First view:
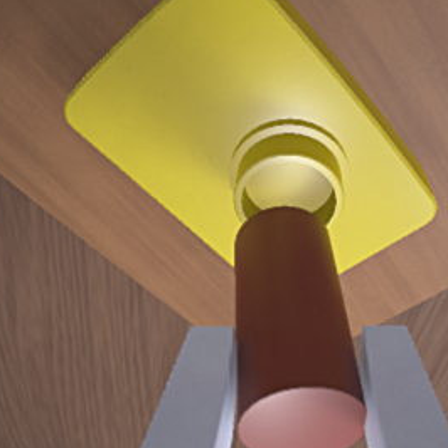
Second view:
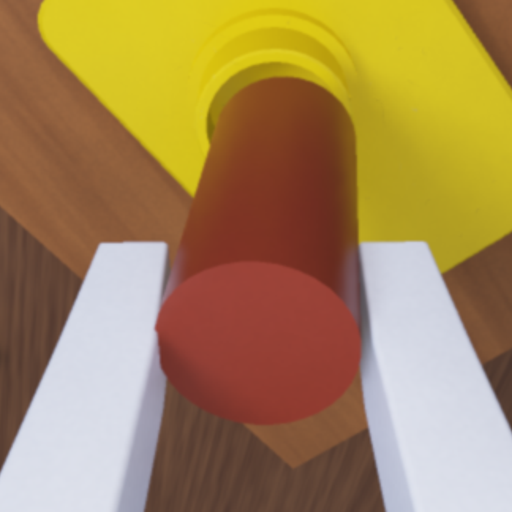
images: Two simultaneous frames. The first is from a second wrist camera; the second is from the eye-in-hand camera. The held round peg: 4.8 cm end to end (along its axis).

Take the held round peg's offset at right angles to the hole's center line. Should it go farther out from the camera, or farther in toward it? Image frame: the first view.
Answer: Farther in toward the camera, 3.1 mm.
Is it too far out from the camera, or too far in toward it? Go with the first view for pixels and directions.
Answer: Too far out from the camera, 3.1 mm.
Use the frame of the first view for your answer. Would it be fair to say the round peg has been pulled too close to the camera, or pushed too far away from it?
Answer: pushed
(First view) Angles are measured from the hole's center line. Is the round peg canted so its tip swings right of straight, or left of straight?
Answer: Left
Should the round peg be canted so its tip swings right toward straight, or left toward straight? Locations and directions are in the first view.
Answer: Right
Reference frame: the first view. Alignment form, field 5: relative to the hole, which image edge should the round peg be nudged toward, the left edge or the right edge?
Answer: Right edge
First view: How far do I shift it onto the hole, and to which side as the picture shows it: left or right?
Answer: 1.2 mm to the right
